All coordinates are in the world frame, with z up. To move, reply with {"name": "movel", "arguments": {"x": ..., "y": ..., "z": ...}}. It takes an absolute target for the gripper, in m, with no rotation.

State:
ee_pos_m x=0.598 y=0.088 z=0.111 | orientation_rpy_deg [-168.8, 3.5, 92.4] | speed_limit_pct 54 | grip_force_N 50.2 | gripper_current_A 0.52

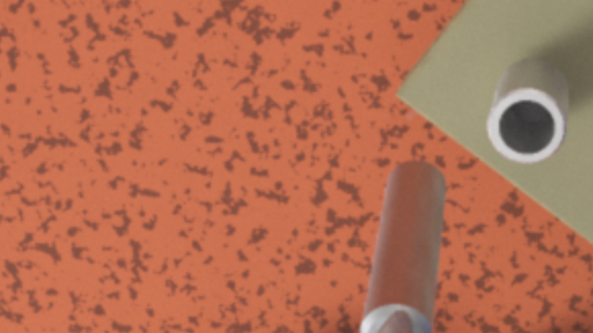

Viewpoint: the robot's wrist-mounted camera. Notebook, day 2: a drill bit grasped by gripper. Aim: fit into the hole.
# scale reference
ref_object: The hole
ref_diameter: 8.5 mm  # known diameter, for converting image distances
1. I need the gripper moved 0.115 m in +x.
{"name": "movel", "arguments": {"x": 0.713, "y": 0.088, "z": 0.111}}
